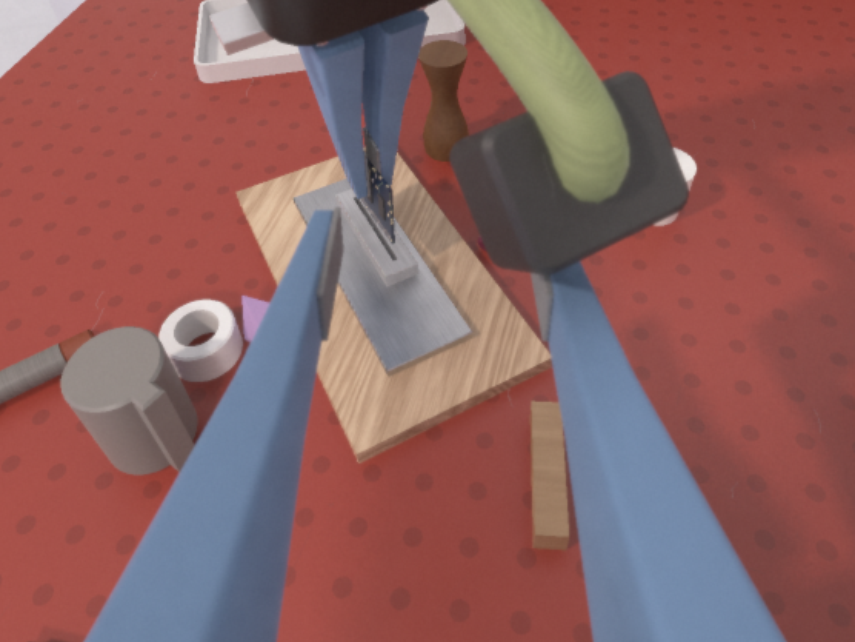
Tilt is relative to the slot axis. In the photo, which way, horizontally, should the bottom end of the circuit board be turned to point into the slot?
Right
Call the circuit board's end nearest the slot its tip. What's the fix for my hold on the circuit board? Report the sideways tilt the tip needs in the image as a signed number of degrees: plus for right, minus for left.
3°
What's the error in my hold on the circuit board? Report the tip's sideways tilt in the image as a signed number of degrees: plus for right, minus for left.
-3°
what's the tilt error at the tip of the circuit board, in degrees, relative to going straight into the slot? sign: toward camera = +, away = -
+6°
